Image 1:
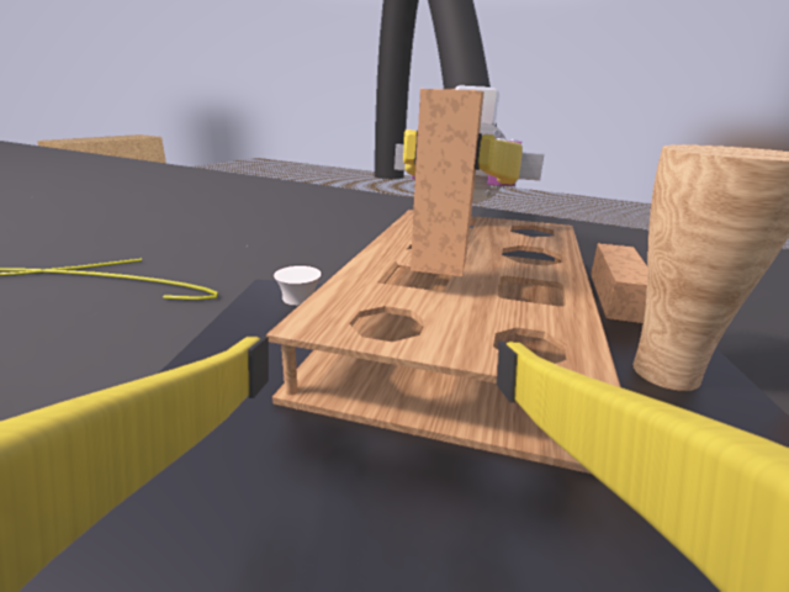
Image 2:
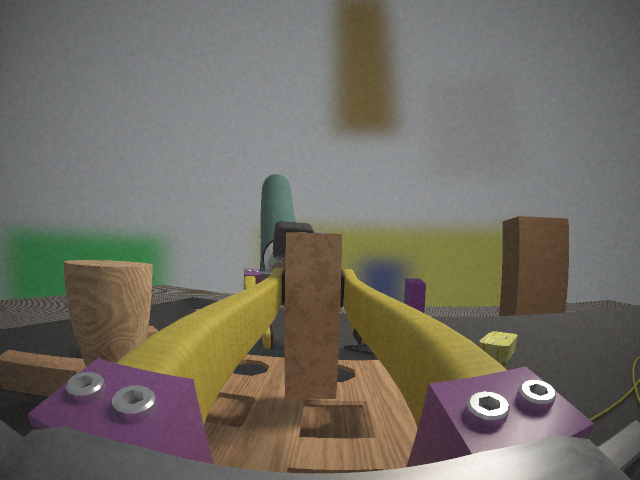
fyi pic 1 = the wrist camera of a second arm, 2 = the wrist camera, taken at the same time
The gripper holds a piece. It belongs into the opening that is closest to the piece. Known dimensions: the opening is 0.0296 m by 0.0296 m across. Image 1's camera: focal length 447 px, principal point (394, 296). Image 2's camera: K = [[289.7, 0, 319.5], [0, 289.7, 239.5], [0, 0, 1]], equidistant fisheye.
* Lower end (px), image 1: (439, 265)
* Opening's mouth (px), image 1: (419, 275)
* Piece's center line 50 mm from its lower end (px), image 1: (448, 151)
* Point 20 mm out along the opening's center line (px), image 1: (421, 236)
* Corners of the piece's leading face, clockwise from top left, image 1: (419, 255), (466, 260), (461, 276), (410, 270)
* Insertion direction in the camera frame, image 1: [-0.03, 0.91, 0.41]
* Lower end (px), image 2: (310, 387)
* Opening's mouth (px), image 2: (334, 417)
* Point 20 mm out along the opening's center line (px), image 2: (336, 380)
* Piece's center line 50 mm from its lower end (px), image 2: (312, 286)
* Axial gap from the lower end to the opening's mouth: 10.6 mm
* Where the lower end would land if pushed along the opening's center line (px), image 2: (310, 405)
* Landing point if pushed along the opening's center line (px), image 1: (437, 286)
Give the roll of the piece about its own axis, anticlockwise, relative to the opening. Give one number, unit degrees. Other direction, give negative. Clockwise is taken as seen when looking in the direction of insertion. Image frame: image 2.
3
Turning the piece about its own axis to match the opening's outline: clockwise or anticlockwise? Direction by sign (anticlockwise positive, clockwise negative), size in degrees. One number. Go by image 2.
-3
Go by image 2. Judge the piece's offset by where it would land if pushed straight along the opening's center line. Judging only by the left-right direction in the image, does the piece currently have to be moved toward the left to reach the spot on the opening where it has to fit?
No
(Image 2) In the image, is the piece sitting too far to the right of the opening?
No
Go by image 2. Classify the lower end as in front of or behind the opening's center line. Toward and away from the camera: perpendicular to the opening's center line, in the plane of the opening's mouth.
Behind
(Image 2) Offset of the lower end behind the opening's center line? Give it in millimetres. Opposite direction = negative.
10.7
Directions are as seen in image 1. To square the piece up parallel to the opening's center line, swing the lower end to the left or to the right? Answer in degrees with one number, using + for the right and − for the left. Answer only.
0
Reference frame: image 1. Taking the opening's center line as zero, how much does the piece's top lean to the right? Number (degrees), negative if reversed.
0
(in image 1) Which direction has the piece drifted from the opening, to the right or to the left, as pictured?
It has drifted to the right.
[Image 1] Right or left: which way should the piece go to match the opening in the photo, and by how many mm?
Left, 9.3 mm
